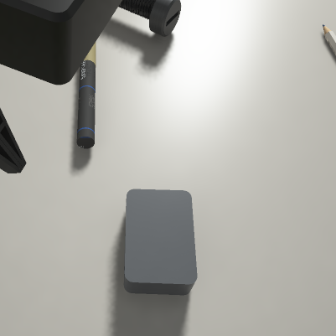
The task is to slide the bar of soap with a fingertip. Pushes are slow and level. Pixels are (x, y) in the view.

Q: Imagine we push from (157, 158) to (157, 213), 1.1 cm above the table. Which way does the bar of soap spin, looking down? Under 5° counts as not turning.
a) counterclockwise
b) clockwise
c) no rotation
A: c
